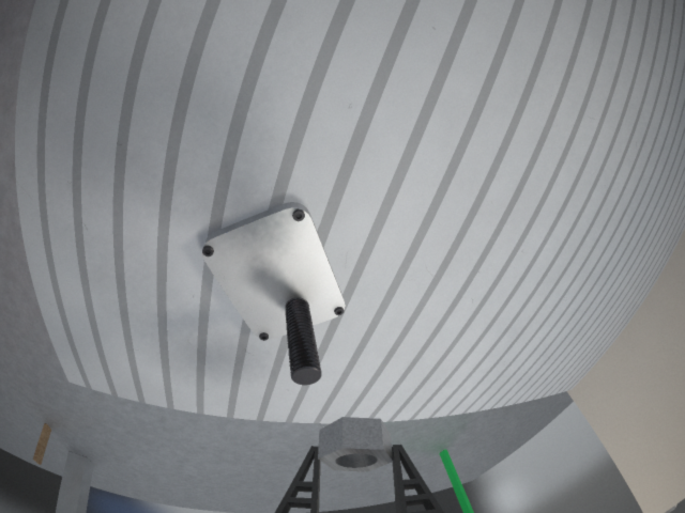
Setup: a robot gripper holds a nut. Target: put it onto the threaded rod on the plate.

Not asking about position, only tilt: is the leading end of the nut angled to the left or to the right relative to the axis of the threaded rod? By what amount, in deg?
right, 11 deg
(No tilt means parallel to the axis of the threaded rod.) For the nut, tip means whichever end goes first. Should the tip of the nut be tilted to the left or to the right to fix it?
The tip should be tilted to the left.
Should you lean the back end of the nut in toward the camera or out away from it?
away
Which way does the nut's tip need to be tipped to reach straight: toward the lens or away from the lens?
Toward the lens, by 3°.
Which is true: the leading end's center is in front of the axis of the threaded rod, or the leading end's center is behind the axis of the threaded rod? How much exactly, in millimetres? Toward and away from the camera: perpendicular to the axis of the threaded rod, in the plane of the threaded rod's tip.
in front, 6.8 mm
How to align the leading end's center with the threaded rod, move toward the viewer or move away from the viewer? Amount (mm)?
away, 6.8 mm
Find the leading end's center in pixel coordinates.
[355, 431]
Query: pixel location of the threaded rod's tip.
[306, 377]
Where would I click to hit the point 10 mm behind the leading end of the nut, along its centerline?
[356, 453]
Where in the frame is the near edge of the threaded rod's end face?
[304, 368]
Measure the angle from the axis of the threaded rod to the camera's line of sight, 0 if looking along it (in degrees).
54 deg
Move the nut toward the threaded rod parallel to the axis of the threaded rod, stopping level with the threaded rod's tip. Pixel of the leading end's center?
[338, 363]
